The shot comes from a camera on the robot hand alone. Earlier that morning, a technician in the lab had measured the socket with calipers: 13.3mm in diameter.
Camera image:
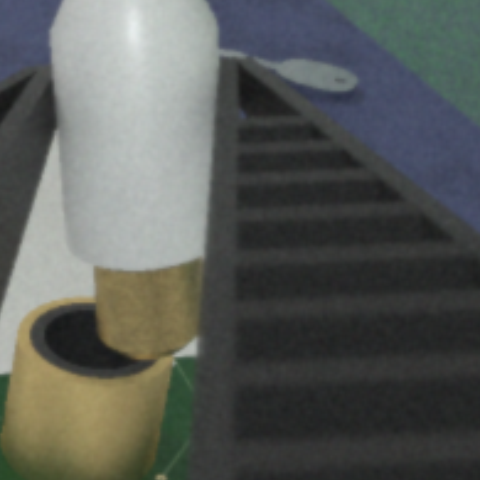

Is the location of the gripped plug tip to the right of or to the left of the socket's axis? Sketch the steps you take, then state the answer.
Bottom at [152, 338], socket at [97, 338]
Gap along the axis ≈ 4.5 mm
Pushed straight in, it lands at [146, 371]
Its miss has a component of 54.7 px to the right
Scale that way ≈ 8.12 px/mm
Offset = 54.7 / 8.12 = 6.7 mm
So: Right
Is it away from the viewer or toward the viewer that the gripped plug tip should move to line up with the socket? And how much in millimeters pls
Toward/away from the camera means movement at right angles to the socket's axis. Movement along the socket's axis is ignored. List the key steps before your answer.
Bottom at [152, 338], socket at [97, 338]
Gap along the axis ≈ 4.5 mm
Pushed straight in, it lands at [146, 371]
Its miss has a component of 25.2 px toward the viewer
Scale that way ≈ 4.6 px/mm
Offset = 25.2 / 4.6 = 5.5 mm
So: 5.5 mm away
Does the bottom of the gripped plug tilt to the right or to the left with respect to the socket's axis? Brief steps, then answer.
Bottom at [152, 338]
30 mm back along its center line: [138, 103]
If it were straight, that would be at [194, 107]
The difference has a component of 55.4 px to the left
At about 8.68 px/mm, that's 55.4 / 8.68 = 6.4 mm
Its rear end leans asin(6.4 / 30) = 12° that way, so its bottom points to the right
So: Right
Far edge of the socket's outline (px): [102, 311]
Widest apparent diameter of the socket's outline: 106 px
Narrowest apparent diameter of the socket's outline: 59 px
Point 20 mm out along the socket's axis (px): [121, 192]
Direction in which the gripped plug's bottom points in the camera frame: [0.03, 0.98, 0.21]
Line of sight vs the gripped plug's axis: 59°
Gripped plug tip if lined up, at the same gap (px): [102, 306]
